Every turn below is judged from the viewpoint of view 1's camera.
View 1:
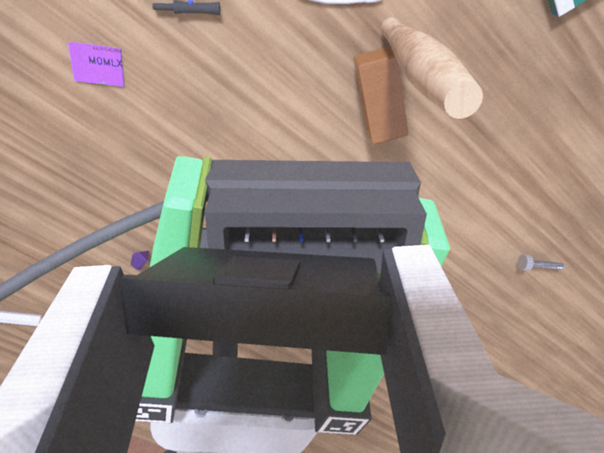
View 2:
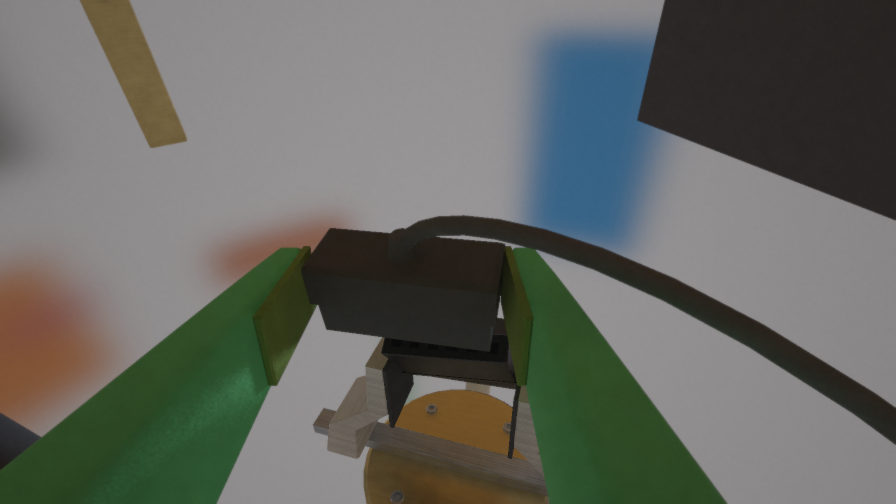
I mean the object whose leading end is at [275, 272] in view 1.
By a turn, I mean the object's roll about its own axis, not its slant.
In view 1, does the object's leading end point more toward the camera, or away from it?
away
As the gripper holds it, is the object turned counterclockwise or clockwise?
clockwise
